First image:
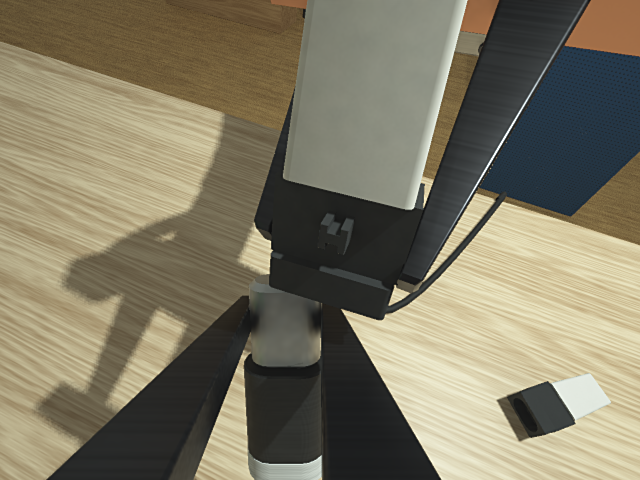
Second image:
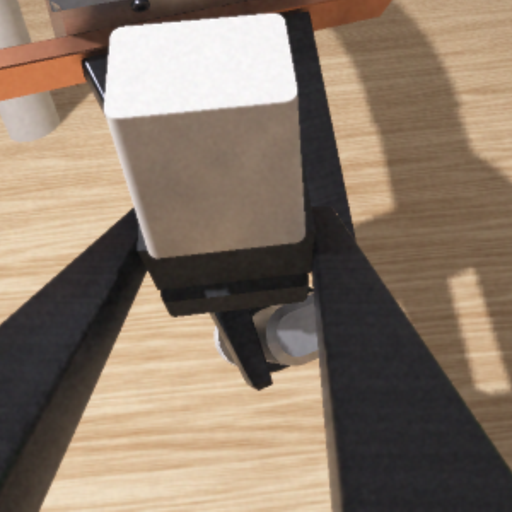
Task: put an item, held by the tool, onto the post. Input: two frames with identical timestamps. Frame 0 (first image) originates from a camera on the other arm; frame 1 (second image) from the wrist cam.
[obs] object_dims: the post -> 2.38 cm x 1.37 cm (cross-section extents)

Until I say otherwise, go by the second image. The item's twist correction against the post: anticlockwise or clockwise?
The twist correction is anticlockwise.

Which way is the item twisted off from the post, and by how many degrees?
Clockwise, 15°

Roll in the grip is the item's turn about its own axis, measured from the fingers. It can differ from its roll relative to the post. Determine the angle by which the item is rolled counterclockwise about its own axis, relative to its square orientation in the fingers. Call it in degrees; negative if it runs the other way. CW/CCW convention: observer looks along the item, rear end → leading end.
+7

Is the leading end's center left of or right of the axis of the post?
left

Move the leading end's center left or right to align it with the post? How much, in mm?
right, 20 mm

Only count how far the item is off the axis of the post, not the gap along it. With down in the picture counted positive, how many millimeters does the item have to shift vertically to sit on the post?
12 mm

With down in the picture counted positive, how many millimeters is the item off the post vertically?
-12 mm

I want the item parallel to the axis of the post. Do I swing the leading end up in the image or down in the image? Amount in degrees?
up, 15°
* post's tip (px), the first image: [285, 279]
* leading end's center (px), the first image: [333, 280]
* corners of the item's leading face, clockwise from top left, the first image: [294, 247], [391, 274], [383, 322], [266, 286]
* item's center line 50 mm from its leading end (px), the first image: [374, 75]
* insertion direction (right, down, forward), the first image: [-0.01, 0.97, 0.24]
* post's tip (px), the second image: [316, 325]
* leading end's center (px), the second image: [235, 265]
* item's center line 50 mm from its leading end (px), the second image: [213, 139]
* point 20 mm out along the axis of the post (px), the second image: [345, 323]
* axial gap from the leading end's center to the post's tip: 7 mm
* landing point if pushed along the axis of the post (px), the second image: [231, 268]
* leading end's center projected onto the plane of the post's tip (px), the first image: [332, 303]

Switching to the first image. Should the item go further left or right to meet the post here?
left

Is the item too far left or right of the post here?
right
